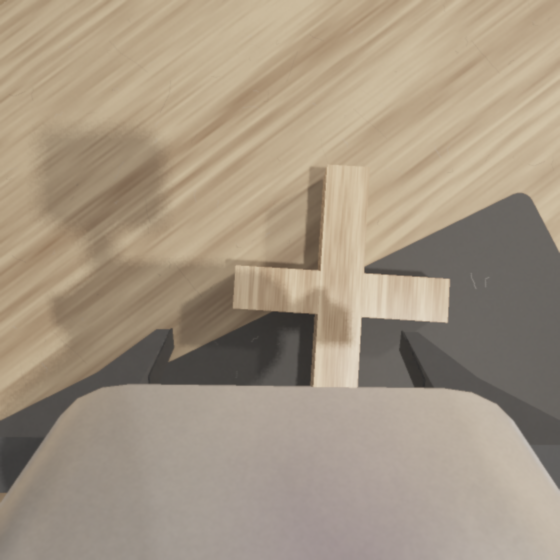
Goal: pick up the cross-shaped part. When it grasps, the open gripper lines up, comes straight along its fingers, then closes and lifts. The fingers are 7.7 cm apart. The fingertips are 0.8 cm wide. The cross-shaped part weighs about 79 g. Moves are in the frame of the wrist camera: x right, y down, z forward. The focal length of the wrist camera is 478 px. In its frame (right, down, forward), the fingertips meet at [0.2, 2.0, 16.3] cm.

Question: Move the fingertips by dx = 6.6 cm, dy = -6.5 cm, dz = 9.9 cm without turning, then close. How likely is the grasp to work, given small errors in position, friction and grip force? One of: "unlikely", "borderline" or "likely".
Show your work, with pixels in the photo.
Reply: Open fingertips: [334, 197] and [475, 198]
Their height above the table: 1.2 cm
Way in: a finger hits the cross-shaped part at [335, 211].
Answer: unlikely

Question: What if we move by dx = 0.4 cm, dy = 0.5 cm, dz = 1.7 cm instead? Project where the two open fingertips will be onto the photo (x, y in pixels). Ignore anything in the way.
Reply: [195, 346] and [400, 348]

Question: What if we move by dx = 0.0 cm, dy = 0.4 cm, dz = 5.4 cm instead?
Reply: [200, 332] and [370, 334]

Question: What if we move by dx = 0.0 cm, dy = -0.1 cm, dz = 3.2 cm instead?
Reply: [190, 325] and [379, 327]

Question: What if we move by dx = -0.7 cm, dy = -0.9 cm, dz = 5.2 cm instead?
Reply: [184, 303] and [356, 305]
